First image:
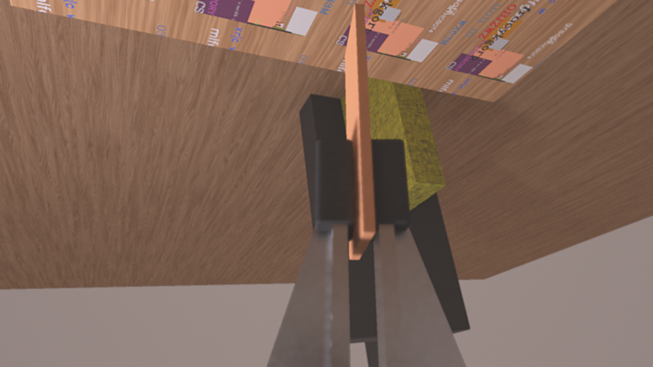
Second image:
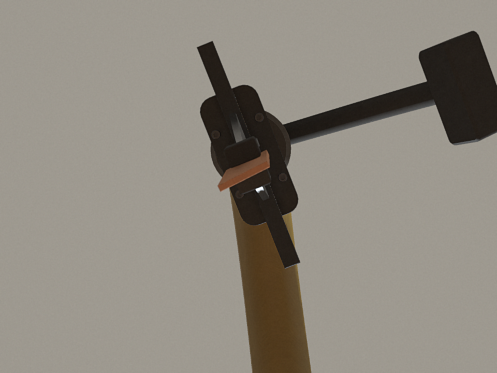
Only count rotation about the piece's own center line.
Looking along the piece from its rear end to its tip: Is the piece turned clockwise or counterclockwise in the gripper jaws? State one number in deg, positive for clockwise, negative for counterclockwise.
5.4

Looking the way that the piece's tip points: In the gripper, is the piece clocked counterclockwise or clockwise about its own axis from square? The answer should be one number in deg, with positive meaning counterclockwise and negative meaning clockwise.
-5.4
